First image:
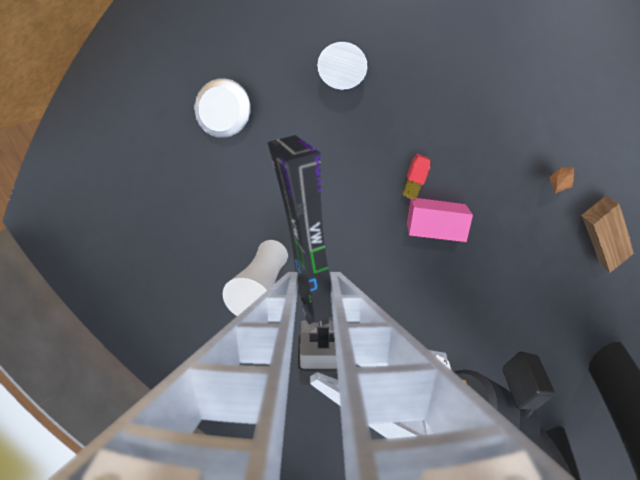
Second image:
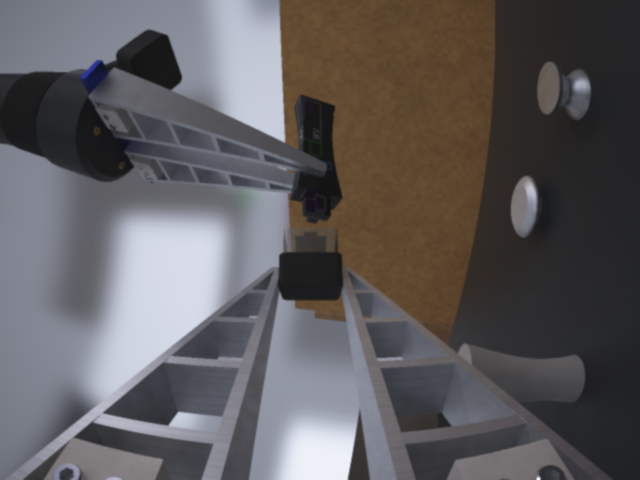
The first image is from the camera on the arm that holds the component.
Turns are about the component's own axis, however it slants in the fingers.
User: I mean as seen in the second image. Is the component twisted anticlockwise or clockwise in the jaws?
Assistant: Clockwise

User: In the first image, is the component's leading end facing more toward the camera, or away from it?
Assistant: Away

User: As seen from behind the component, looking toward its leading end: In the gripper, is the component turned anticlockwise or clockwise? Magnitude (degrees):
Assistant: Anticlockwise, 23°

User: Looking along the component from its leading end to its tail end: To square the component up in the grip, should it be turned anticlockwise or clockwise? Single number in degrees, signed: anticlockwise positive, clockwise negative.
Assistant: 23
